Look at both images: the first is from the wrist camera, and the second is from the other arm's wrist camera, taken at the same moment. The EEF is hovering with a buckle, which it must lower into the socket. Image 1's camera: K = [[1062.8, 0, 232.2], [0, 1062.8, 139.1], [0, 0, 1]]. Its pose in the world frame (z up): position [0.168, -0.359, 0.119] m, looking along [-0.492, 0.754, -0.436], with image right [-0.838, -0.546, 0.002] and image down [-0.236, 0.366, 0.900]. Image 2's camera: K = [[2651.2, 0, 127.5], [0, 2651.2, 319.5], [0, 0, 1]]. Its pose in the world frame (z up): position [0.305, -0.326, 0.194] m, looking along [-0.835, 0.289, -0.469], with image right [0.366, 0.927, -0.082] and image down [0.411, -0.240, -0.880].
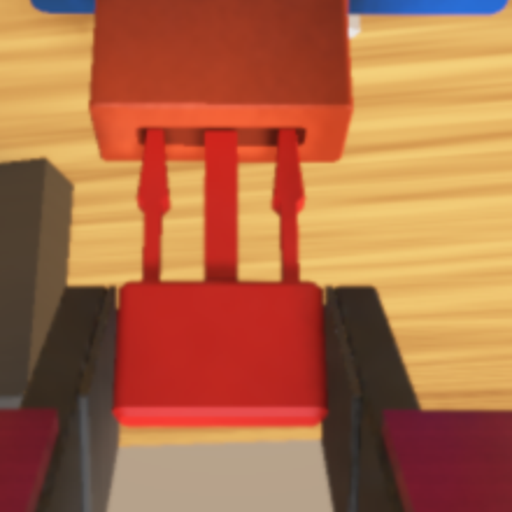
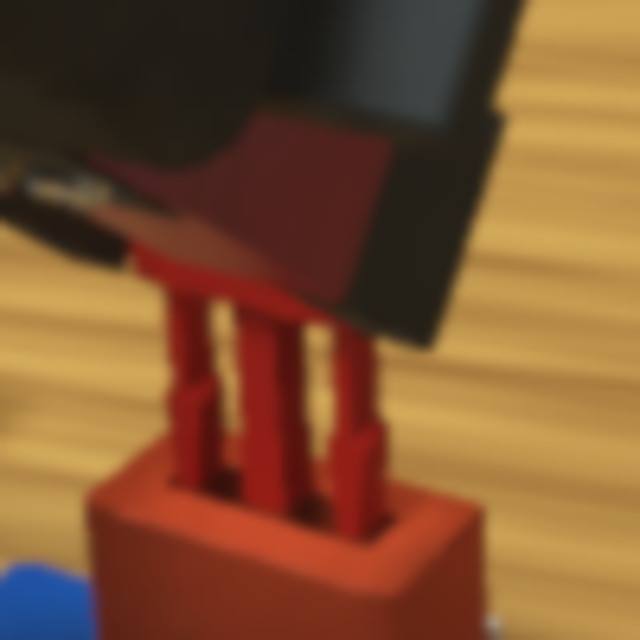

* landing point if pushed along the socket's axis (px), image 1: (221, 136)
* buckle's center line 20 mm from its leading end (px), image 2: (269, 329)
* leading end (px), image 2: (280, 499)
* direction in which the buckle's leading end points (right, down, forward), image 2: [0.08, 0.88, 0.47]
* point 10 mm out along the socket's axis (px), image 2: (275, 417)
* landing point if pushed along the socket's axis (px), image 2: (280, 500)
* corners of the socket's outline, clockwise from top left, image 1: (135, 126), (307, 126), (304, 146), (138, 145)
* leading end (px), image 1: (221, 137)
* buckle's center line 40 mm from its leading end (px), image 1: (220, 403)
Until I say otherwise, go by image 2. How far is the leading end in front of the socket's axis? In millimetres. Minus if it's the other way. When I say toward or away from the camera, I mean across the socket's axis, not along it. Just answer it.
0.0
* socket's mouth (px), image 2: (280, 500)
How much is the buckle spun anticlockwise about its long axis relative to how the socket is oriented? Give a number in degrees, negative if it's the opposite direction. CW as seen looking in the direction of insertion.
0
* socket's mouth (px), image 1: (221, 136)
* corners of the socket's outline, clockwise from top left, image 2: (160, 484), (197, 455), (405, 517), (370, 549)
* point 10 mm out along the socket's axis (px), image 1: (221, 197)
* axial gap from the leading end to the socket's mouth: 0.1 mm
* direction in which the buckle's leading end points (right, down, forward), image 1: [0.00, -0.90, 0.44]
